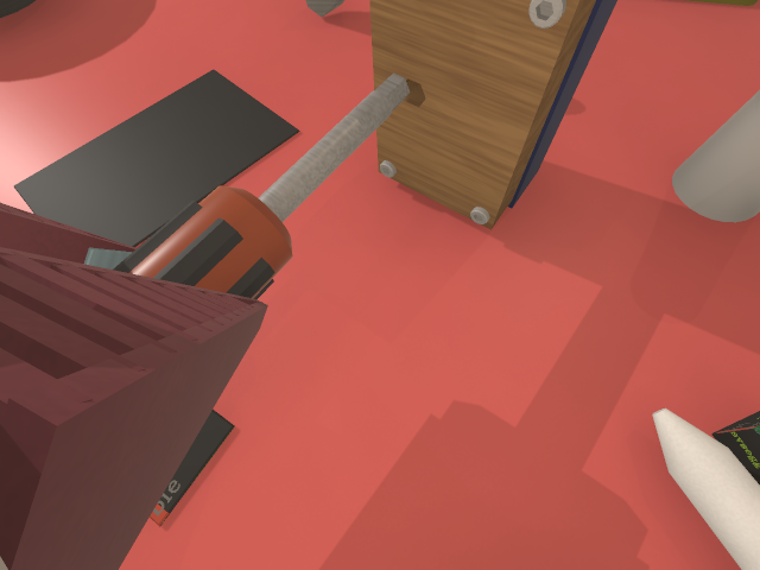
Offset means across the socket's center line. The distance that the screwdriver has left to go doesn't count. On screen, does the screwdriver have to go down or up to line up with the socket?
Down

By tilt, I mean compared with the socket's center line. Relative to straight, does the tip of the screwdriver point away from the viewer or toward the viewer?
toward

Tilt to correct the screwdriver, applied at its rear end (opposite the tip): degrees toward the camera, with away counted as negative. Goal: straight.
1.6°

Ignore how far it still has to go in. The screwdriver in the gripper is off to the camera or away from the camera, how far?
Away from the camera, 2.3 mm.
